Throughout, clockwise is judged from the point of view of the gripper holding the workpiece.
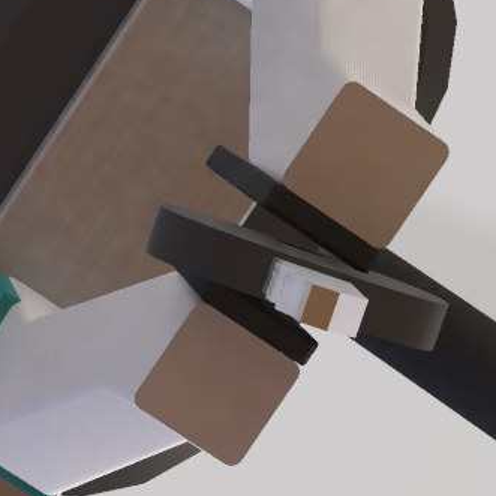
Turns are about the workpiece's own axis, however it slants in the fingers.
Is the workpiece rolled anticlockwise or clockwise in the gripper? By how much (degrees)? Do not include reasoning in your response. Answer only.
clockwise, 15°

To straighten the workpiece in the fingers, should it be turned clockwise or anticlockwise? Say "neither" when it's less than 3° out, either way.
anticlockwise
